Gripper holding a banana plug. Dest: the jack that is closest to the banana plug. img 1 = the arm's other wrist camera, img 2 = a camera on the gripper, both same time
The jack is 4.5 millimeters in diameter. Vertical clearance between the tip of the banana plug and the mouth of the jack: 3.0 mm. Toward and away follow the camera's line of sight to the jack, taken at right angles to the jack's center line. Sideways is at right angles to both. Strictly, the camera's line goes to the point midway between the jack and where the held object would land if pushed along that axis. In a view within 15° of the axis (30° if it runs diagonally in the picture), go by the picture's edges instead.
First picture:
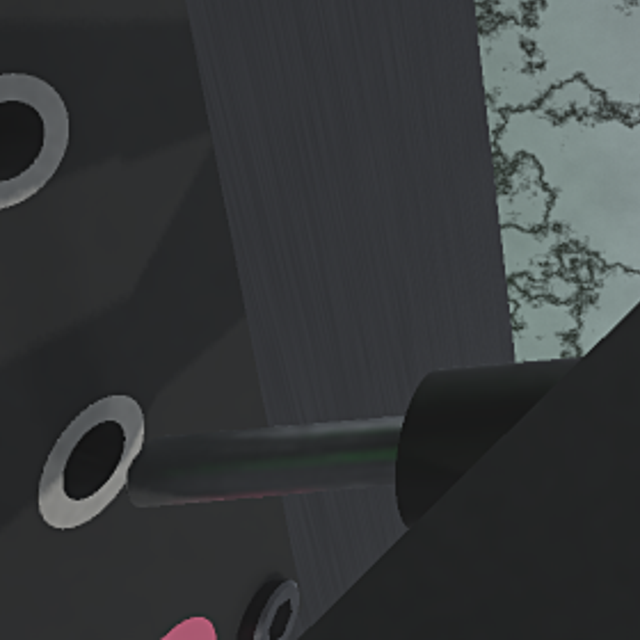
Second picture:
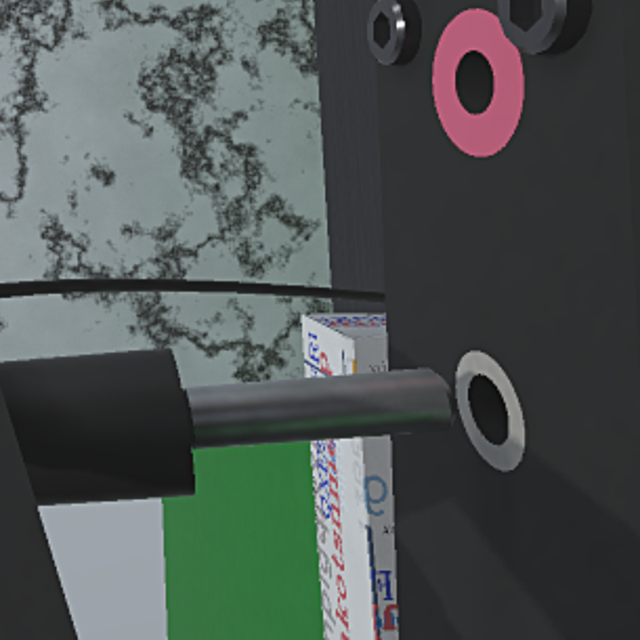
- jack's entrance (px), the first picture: x=94, y=459
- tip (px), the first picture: x=143, y=472
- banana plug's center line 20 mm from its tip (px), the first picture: x=462, y=444
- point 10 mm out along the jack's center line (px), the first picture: x=253, y=464
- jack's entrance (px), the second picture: x=488, y=409
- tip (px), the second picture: x=445, y=398
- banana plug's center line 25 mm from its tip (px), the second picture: x=81, y=426
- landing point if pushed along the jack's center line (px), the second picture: x=488, y=397
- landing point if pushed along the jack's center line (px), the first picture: x=95, y=470

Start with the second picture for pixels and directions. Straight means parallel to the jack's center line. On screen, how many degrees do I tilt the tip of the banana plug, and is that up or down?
4°, down

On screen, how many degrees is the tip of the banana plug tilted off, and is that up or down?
4°, up

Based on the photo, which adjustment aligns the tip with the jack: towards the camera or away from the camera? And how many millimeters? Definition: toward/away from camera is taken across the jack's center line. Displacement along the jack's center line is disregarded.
0 mm

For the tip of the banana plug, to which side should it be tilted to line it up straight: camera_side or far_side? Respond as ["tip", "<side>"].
["tip", "far_side"]

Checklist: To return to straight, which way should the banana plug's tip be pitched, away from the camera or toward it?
The tip should be pitched 5° away from the camera.

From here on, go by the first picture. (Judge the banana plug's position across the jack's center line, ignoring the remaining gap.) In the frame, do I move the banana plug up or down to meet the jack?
up

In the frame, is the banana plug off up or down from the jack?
down
